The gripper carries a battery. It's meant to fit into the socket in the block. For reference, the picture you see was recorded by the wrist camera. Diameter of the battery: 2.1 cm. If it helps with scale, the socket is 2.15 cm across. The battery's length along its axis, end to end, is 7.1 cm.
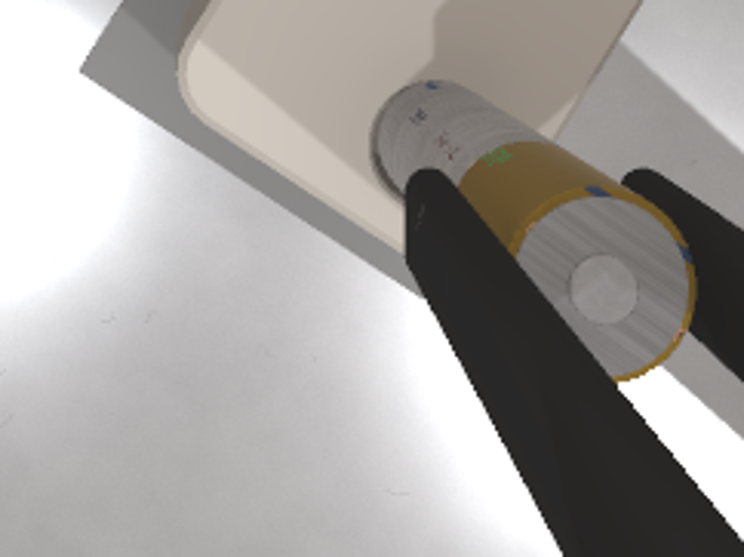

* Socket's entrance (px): (433, 146)
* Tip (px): (437, 140)
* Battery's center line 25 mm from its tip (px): (478, 177)
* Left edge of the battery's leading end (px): (377, 140)
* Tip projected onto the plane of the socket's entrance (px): (435, 138)
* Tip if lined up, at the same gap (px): (435, 148)
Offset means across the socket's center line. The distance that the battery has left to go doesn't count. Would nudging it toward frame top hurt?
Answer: Yes
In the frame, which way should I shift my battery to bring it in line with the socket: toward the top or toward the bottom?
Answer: bottom
